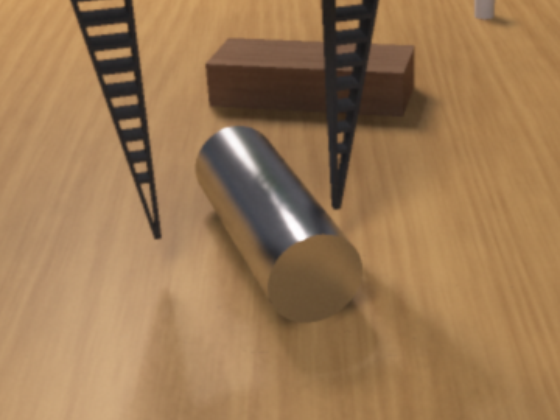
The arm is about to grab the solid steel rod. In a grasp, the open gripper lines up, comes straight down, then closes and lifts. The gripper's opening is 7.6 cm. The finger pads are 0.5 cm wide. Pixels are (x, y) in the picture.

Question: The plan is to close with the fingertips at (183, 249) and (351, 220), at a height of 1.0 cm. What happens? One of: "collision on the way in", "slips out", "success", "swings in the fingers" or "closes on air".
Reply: success
